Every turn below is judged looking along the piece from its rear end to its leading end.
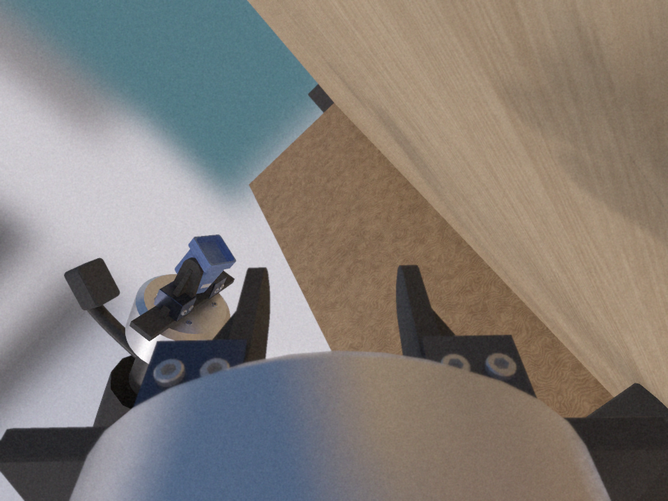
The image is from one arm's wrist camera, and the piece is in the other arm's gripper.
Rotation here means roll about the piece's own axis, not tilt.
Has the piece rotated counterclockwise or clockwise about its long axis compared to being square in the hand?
counterclockwise

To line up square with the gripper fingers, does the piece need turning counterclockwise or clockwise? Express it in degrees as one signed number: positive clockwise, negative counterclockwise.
17

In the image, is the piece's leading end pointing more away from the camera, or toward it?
toward
